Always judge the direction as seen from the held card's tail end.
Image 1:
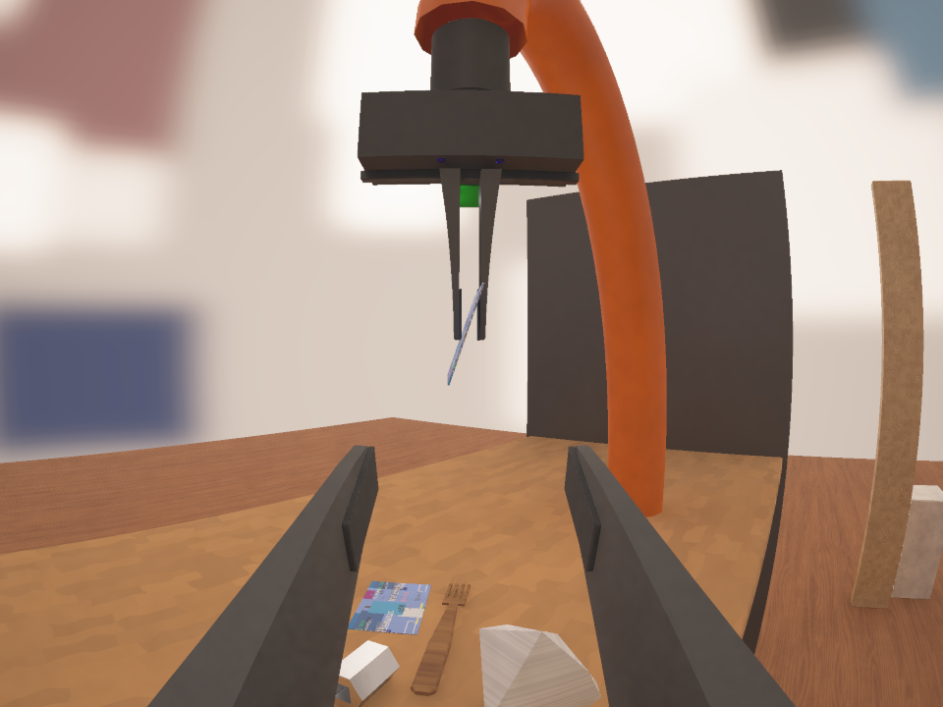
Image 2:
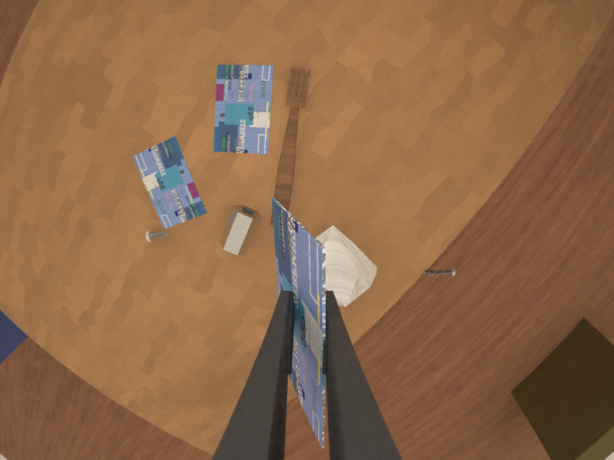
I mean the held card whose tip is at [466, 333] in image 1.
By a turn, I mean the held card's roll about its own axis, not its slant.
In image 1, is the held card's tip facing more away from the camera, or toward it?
Toward
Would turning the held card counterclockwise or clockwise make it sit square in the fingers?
Clockwise
